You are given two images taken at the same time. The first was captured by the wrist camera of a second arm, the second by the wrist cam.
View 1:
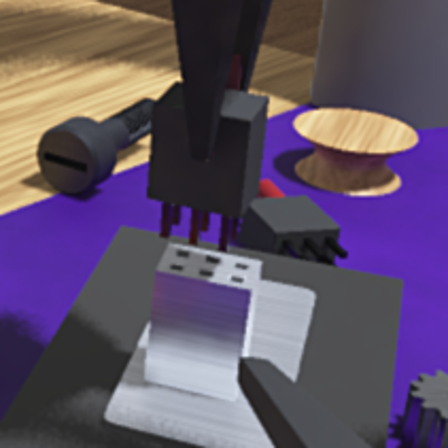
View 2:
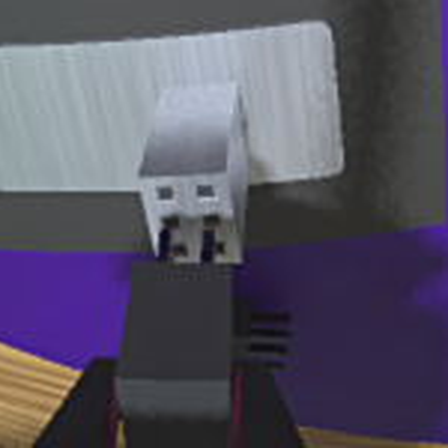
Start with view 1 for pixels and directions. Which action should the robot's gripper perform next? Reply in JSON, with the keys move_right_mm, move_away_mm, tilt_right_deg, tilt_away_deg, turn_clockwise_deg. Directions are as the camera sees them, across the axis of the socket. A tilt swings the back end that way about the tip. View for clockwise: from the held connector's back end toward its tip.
{"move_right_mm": 3.6, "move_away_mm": -0.6, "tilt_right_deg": 1, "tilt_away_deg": 3, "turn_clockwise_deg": -7}
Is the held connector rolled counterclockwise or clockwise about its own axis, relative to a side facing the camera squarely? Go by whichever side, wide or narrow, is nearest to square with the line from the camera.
Clockwise
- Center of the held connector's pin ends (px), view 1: [198, 236]
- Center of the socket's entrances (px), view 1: [209, 265]
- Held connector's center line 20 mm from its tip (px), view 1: [204, 170]
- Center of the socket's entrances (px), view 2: [190, 222]
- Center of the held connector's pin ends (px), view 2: [188, 261]
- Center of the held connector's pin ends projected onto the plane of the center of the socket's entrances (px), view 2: [192, 235]
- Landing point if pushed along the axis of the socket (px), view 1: [195, 262]
